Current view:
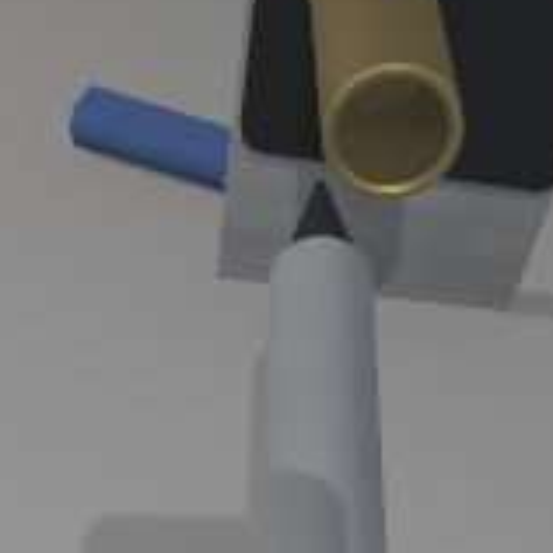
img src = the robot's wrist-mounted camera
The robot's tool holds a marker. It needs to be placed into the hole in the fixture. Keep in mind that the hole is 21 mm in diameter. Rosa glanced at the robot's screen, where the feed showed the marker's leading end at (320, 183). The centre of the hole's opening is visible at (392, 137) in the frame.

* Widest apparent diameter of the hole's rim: 116 px
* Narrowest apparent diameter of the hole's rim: 105 px
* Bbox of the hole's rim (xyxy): [336, 80, 449, 188]
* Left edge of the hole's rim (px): (336, 146)
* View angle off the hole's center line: 32 degrees
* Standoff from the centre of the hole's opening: 2.8 mm
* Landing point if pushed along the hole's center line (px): (319, 175)
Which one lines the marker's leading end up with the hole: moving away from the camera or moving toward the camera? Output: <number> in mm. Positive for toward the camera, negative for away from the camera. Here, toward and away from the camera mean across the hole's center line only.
5.2
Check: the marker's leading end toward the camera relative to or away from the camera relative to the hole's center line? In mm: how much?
5.2 mm away
